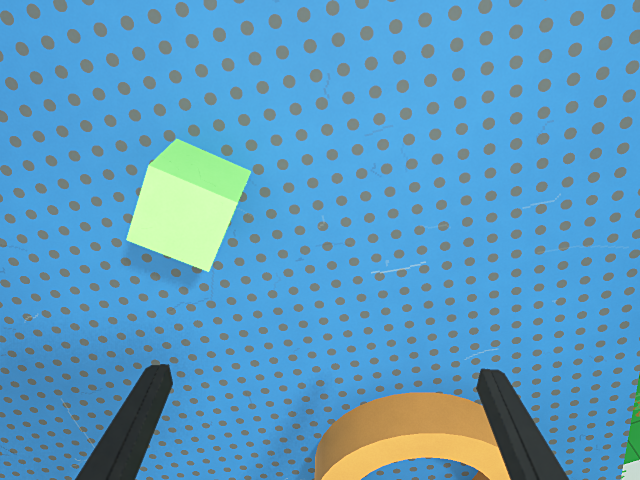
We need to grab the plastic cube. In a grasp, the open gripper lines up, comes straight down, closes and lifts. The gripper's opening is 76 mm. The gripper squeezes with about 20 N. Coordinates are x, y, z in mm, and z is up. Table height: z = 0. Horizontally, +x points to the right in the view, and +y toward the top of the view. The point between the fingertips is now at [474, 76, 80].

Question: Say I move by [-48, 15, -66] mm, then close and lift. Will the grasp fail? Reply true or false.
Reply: false

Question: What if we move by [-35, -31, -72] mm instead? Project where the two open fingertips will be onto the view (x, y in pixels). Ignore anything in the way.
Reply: [154, 300] and [333, 302]

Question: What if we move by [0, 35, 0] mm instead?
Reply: [145, 253] and [505, 257]

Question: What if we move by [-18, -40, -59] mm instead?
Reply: [187, 336] and [374, 338]

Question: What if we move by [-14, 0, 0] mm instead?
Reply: [114, 372] and [419, 376]
